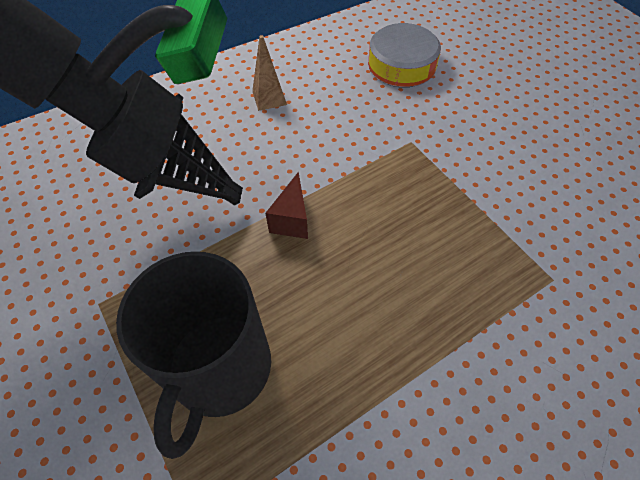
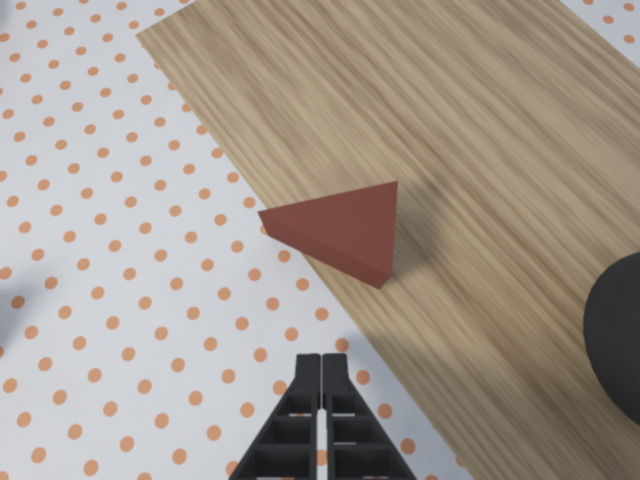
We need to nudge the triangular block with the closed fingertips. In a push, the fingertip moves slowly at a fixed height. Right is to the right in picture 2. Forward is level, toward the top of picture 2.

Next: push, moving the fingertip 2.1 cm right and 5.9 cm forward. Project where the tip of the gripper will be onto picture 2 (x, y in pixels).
(371, 215)

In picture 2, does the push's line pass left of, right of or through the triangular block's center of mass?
Right of it

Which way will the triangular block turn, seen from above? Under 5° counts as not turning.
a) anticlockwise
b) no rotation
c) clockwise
a

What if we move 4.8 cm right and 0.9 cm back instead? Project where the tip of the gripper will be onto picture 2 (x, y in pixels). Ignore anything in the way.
(449, 385)

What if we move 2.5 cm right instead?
(387, 361)
